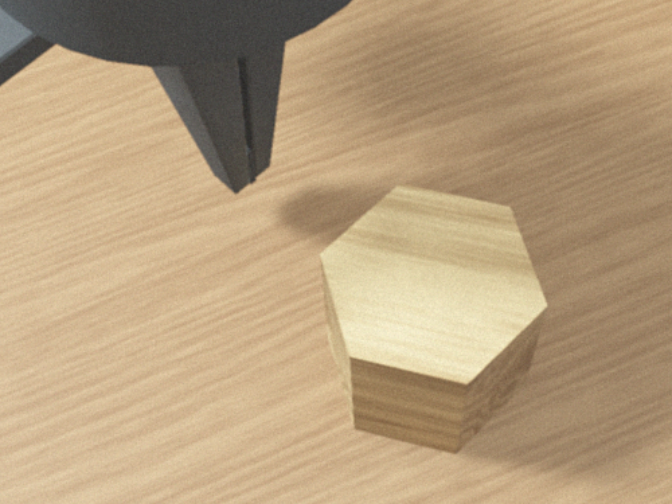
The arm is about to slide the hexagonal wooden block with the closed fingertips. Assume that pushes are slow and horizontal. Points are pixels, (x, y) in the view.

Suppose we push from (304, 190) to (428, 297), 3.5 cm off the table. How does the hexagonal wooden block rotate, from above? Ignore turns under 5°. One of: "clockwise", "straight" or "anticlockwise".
straight
